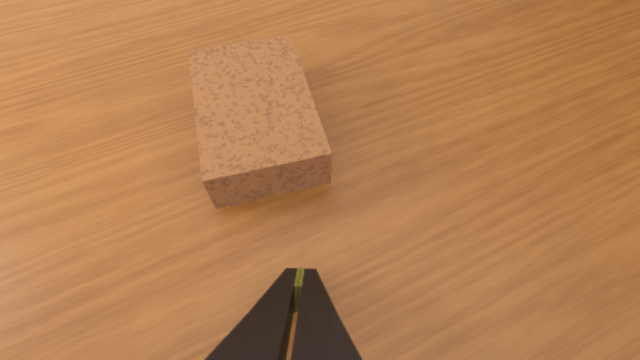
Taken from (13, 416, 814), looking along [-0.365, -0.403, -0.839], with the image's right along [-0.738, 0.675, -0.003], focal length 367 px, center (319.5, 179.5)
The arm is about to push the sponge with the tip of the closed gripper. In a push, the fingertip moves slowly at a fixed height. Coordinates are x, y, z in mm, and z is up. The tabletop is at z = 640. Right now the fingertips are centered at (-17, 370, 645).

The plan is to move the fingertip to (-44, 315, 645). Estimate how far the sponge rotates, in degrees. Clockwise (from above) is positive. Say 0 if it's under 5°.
0

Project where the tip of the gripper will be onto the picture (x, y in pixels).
(273, 176)

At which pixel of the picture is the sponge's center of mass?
(256, 114)

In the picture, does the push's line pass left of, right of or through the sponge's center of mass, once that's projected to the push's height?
Through it

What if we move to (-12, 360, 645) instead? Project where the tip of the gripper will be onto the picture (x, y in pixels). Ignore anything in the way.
(280, 271)

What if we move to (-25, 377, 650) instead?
(323, 276)

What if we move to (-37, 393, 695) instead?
(380, 245)

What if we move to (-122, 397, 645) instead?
(481, 185)

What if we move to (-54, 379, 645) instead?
(369, 243)
